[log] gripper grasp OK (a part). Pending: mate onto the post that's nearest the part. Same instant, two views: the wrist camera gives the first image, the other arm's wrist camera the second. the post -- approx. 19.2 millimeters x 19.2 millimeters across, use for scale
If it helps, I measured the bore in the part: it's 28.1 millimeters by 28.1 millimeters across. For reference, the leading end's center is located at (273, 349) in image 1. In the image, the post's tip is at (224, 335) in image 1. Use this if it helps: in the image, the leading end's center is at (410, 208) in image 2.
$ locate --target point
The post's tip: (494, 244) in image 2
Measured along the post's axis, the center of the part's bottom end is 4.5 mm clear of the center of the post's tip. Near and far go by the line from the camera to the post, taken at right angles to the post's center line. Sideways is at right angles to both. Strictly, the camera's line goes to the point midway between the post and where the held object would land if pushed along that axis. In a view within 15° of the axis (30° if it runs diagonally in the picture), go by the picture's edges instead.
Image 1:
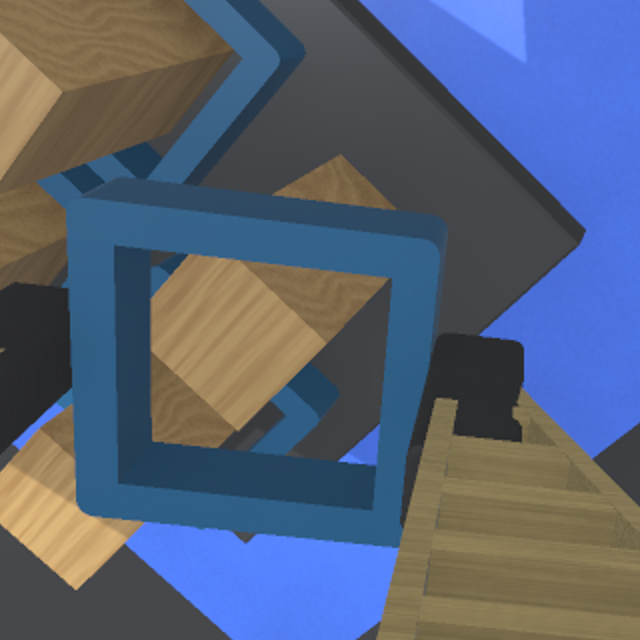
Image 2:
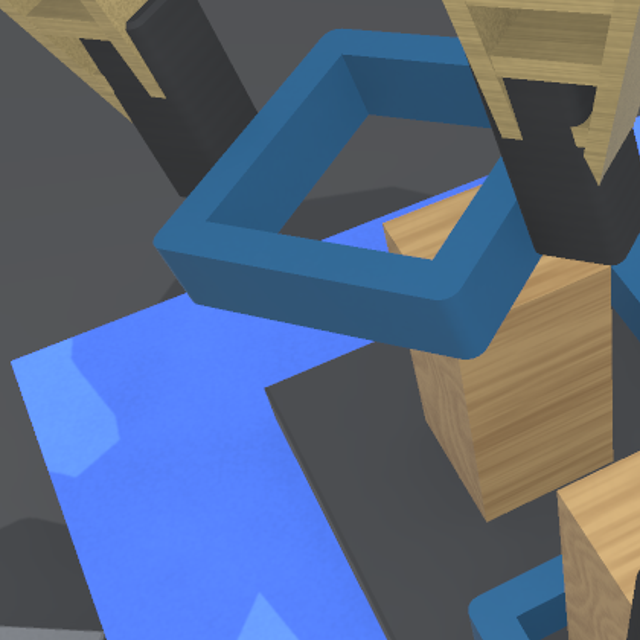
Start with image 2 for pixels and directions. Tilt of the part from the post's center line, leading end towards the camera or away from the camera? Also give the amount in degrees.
towards, 4 degrees

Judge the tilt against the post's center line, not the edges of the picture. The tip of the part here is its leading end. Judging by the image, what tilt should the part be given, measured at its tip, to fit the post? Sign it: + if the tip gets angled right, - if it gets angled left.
-11°

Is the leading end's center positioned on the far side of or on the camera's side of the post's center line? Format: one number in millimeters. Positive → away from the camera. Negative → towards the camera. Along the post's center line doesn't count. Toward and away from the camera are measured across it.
3

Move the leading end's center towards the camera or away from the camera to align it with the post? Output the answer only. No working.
towards
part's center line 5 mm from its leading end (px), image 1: (260, 368)
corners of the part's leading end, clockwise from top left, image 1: (107, 173), (449, 216), (420, 502), (113, 470)
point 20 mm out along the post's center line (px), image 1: (120, 420)
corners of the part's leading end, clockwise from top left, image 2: (356, 87), (627, 115), (479, 364), (186, 303)
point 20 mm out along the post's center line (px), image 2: (477, 102)
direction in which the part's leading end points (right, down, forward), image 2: [0.21, 0.62, 0.76]
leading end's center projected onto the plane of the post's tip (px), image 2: (415, 237)
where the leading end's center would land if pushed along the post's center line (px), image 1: (291, 332)
